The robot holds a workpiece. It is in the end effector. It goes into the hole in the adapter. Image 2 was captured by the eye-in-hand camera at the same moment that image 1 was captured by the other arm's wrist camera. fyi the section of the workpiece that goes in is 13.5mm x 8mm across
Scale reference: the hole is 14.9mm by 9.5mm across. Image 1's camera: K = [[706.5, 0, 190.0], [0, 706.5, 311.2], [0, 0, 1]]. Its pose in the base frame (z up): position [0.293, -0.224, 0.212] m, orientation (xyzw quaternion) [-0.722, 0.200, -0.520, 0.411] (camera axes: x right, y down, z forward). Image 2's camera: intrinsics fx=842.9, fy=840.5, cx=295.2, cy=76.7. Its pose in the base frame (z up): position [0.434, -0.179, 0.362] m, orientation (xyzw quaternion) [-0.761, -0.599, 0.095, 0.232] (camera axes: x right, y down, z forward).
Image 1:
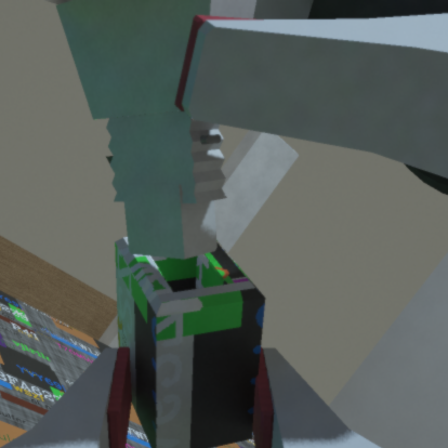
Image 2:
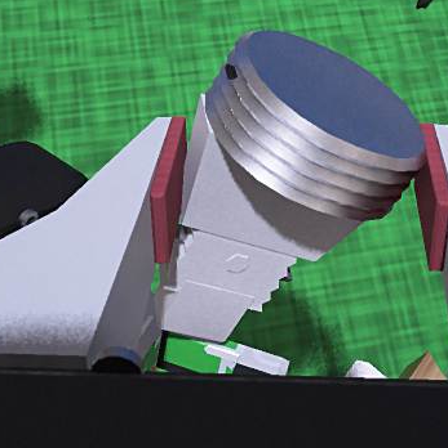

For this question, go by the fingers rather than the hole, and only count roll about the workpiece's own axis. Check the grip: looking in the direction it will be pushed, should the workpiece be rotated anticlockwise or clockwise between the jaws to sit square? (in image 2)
It should be rotated clockwise between the jaws.
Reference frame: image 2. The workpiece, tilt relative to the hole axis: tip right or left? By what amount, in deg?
18° left
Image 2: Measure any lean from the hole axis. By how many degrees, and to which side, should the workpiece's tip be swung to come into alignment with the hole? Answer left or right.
18 degrees, right
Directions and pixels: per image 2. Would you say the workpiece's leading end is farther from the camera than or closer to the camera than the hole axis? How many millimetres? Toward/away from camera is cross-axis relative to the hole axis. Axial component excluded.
4 mm farther
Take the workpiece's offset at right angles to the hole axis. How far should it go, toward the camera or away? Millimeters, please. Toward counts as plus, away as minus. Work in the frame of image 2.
+4 mm
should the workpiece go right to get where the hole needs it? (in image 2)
yes
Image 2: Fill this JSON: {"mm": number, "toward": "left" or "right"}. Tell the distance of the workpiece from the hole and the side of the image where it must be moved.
{"mm": 2, "toward": "right"}
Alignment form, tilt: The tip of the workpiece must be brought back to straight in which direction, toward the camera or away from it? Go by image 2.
The tip must be brought back 4° toward the camera.
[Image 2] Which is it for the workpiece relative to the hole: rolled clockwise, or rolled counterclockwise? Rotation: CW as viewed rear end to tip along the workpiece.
counterclockwise
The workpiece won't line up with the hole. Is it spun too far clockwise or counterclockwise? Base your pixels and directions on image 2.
It's spun 28° too far counterclockwise.
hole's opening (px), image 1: (186, 267)
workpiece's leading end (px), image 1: (172, 252)
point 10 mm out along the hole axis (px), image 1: (187, 216)
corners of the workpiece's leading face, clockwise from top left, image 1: (131, 254), (162, 246), (215, 251), (184, 259)
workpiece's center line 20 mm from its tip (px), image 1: (162, 132)
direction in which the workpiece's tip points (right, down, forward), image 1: [0.07, 0.97, 0.25]
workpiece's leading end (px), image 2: (187, 319)
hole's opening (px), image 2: (191, 358)
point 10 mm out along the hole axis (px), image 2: (201, 313)
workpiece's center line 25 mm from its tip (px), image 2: (252, 220)
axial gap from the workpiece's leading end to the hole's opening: 5 mm
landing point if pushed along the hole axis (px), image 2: (183, 341)
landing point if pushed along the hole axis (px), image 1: (172, 278)
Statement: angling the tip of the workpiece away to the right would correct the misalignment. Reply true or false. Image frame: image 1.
false
